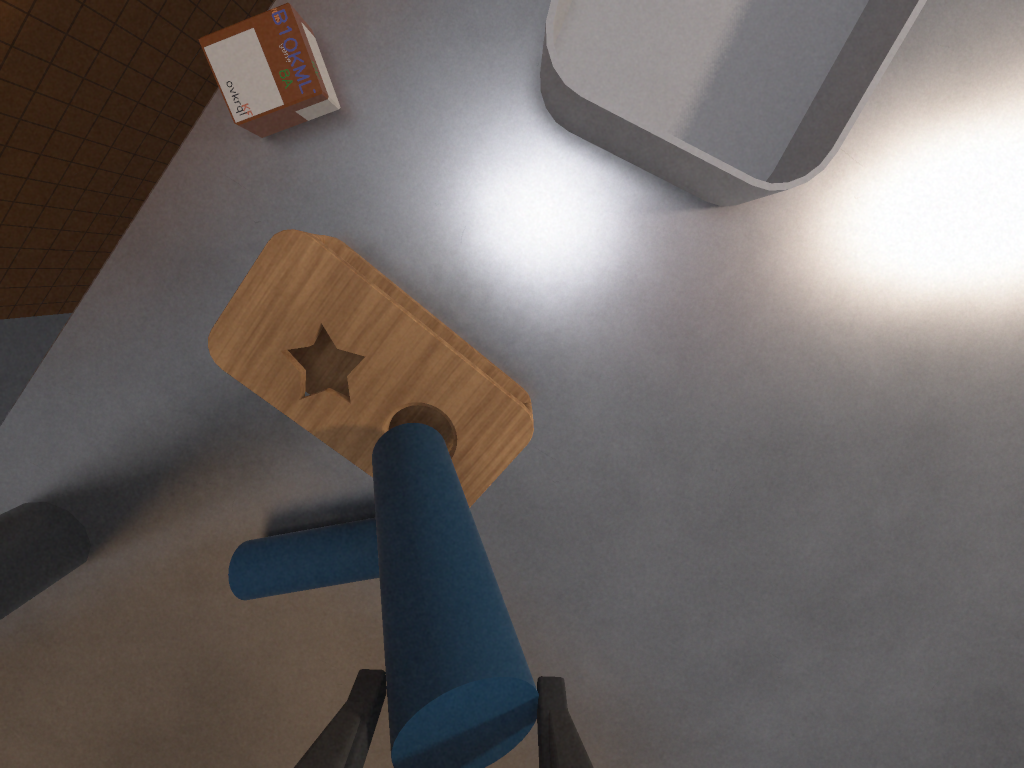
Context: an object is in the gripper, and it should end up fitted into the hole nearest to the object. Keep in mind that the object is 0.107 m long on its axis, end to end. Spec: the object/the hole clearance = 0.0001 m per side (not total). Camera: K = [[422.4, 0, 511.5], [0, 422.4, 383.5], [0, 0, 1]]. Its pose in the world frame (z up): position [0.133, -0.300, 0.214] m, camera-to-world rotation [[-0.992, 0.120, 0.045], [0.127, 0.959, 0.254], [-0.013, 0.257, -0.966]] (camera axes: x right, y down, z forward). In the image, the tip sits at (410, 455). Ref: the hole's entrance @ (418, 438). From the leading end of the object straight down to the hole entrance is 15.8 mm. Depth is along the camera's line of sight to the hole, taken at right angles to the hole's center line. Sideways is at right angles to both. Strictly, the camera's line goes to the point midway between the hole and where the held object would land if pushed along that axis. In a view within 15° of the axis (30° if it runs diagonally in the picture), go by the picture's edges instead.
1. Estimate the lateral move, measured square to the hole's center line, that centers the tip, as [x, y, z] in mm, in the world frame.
[-0.3, -1.0, 0.0]
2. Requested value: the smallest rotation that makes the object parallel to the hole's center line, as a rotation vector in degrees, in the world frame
[11, 18, 0]
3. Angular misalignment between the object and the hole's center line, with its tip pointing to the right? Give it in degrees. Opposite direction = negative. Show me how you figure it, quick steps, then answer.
Tip at (410, 455)
50 mm back along its center line: (428, 537)
If it were straight, that would be at (370, 523)
The difference has a component of 57.1 px to the right
At about 3.18 px/mm, that's 57.1 / 3.18 = 18.0 mm
Its back end leans asin(18.0 / 50) = 21° that way, so its tip points to the left
Final answer: -21
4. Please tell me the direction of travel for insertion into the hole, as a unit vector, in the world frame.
[0.00, 0.00, -1.00]
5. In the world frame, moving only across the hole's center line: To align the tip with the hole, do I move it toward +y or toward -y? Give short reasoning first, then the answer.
Move to the right ≈ -0.4 mm, along [-0.78, 0.62, 0.00]
Move further from the camera ≈ -1.0 mm, along [0.62, 0.78, 0.00]
y: -0.4 × 0.62 + -1.0 × 0.78 = -1.0 mm
Final answer: -y
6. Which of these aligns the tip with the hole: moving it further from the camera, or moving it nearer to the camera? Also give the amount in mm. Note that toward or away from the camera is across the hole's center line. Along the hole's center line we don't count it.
1.0 mm nearer
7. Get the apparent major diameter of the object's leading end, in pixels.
76
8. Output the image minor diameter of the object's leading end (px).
62
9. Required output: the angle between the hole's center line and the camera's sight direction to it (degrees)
26
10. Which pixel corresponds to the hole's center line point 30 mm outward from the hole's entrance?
(401, 468)
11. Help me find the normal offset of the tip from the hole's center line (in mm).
1.0
